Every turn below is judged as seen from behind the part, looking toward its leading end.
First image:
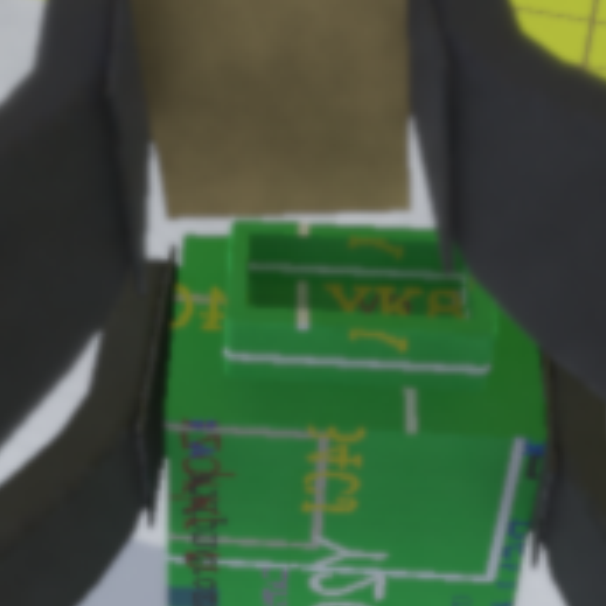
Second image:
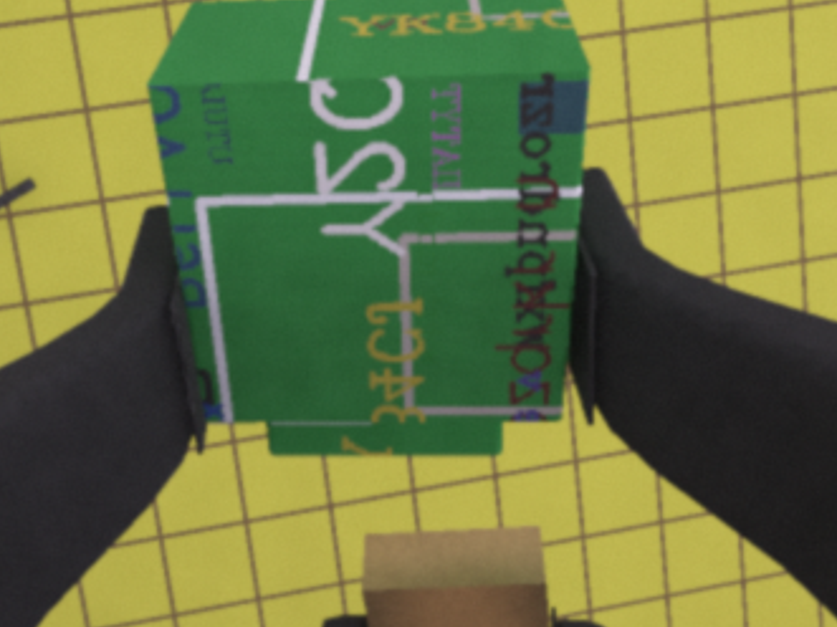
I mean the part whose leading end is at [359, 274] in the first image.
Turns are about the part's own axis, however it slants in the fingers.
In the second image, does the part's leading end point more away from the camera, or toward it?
away
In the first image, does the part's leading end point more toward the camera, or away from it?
toward
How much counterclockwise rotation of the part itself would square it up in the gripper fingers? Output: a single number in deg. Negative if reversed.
3.7
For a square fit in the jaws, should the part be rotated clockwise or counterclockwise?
counterclockwise
